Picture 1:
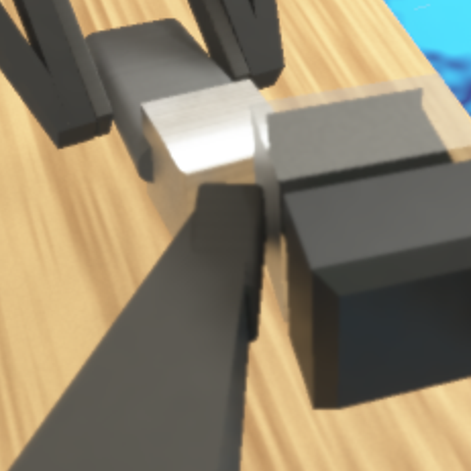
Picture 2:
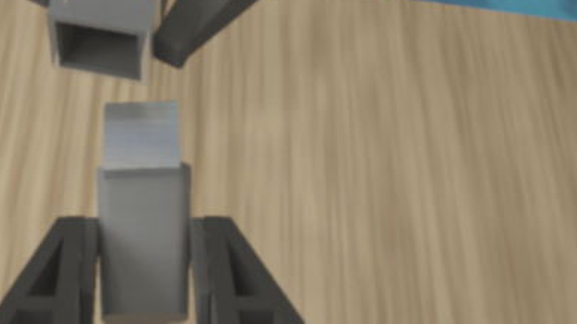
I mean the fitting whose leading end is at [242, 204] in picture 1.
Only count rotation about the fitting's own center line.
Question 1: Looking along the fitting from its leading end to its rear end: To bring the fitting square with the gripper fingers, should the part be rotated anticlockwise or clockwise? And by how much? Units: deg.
anticlockwise, 4°

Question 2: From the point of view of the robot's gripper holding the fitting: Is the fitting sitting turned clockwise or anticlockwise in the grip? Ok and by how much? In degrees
anticlockwise, 4°

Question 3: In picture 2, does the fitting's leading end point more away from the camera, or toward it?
away
